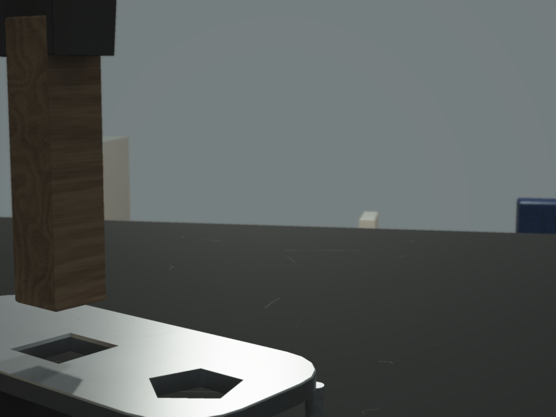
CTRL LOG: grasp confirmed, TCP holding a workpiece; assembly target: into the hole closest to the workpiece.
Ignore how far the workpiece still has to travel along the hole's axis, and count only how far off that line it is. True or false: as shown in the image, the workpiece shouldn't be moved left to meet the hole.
True

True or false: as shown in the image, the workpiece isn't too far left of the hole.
False

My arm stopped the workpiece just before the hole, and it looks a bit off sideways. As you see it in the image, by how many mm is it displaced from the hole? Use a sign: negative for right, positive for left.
+1 mm
